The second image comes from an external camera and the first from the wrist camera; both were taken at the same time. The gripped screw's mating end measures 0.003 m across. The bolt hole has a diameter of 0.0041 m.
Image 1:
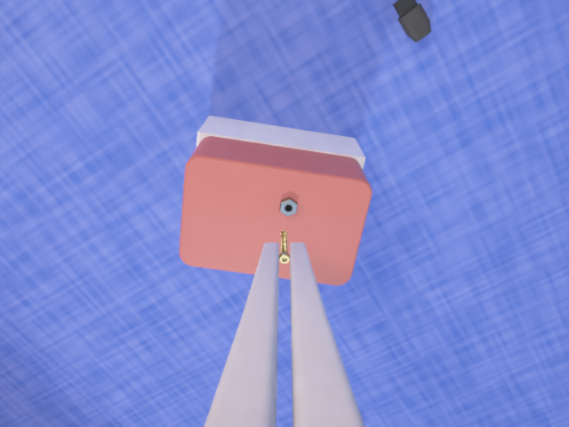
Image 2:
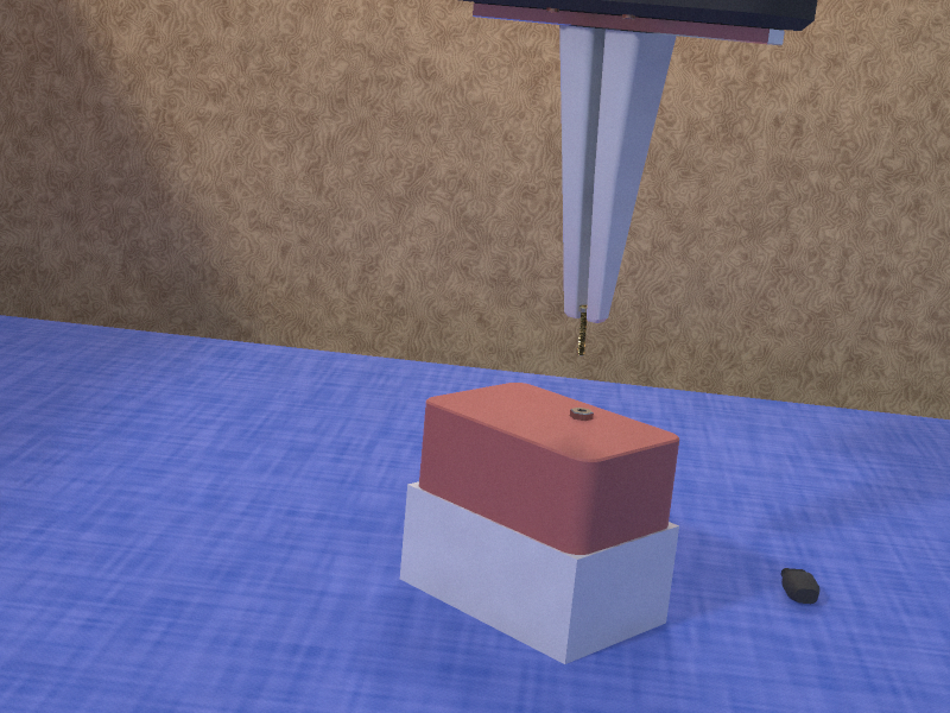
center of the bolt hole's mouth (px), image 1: (288, 208)
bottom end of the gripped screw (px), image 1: (283, 232)
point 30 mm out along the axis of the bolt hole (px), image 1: (289, 234)
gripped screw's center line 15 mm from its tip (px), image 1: (284, 251)
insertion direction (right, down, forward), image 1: [0.00, -0.41, 0.91]
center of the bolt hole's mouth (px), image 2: (582, 410)
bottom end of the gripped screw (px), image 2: (581, 354)
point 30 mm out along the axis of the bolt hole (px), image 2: (589, 341)
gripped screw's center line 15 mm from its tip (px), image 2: (583, 320)
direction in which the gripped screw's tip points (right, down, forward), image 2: [-0.05, 0.95, 0.32]
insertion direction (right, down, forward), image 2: [-0.09, 0.97, 0.24]
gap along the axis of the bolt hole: 24.2 mm
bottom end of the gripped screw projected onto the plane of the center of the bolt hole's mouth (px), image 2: (574, 410)
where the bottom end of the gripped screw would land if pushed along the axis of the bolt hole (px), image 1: (283, 211)
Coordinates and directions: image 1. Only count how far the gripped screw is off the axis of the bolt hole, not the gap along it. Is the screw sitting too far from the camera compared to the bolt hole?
Yes
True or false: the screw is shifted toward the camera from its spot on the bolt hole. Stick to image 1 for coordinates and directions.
False
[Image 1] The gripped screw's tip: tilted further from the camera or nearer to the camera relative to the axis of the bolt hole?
nearer
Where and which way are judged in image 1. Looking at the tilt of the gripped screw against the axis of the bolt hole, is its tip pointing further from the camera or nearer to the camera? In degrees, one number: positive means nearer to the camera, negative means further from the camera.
5
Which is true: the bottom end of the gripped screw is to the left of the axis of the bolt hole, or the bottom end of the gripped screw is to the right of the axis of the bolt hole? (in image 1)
left
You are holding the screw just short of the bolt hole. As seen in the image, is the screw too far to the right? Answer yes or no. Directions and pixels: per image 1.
No
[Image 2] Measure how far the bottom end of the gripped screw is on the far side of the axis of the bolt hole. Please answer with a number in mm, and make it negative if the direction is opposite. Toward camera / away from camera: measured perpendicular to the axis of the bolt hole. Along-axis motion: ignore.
-0.6
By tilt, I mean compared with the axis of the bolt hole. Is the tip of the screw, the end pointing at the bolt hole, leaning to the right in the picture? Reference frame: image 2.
Yes
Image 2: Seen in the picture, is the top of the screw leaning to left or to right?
left
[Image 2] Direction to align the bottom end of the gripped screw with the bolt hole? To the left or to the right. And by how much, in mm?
3.1 mm right
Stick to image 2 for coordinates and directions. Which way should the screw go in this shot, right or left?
It should go right.
